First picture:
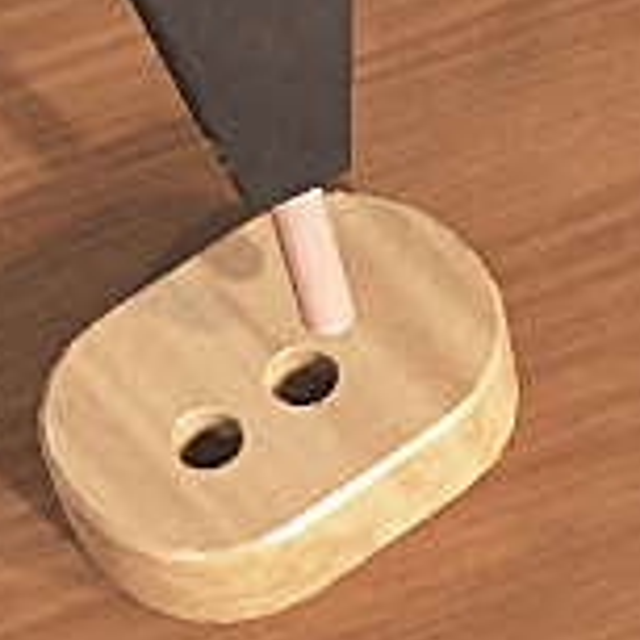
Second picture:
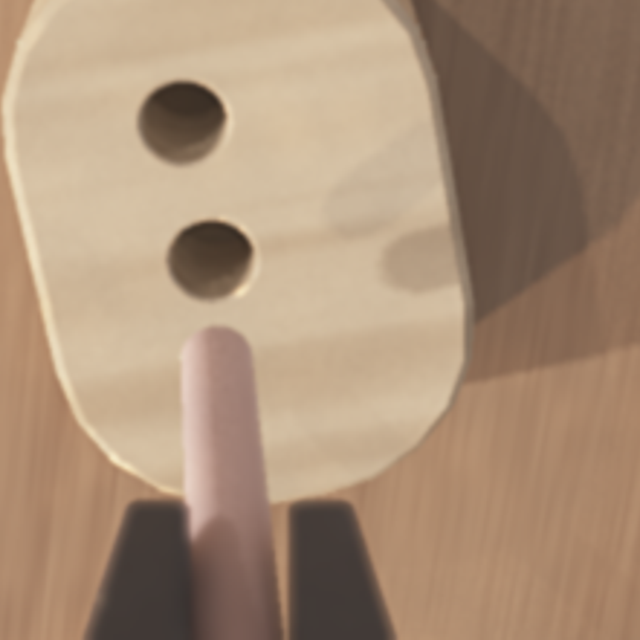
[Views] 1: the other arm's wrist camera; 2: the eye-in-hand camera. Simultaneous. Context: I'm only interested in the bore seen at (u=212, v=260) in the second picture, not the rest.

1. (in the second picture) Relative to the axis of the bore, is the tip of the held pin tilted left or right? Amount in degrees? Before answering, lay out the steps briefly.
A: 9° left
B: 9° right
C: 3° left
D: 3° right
Tip at x=217, y=354
20 mm back along its center line: x=230, y=546
If it were straight, that would be at x=212, y=548
The difference has a component of 18.6 px right
At about 19.67 px/mm, that's 18.6 / 19.67 = 0.9 mm
Its tail end leans asin(0.9 / 20) = 3° that way, so its tip points left
Answer: C

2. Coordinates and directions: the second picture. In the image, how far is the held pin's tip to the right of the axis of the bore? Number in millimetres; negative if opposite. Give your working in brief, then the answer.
Tip at x=217, y=354, bore at x=212, y=260
Gap along the axis ≈ 6.0 mm
Pushed straight in, it lands at x=218, y=309
Its miss has a component of 6.8 px right
Scale that way ≈ 15.46 px/mm
Offset = 6.8 / 15.46 = 0.4 mm
Answer: 0.4

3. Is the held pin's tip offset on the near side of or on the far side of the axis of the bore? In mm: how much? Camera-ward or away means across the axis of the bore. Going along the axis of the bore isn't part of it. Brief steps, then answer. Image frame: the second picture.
The second picture: tip at x=217, y=354, bore at x=212, y=260
The first picture: tip at x=328, y=316, bore at x=302, y=375
Let g be the gap along the axis, d the offset away from the second picture's camera, and s the offset to the right in the second picture
s ≈ 0.4 mm
In the second picture it looks 5.7 mm out along the axis: 0.43 g + 0.9 d = 5.7
In the first picture it looks 4.2 mm out along the axis: 0.55 g + 0.16 d + 0.82 s = 4.2
Solving: g = 6.0 mm, d = 3.4 mm
Answer: 3.4 mm to the far side

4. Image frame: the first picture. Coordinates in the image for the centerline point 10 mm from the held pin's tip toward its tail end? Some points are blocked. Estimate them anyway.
x=307, y=243

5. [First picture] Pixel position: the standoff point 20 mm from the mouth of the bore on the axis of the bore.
x=265, y=240

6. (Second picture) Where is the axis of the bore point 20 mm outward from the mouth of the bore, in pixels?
x=207, y=424

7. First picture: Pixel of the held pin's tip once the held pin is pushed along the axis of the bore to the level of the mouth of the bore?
x=338, y=355
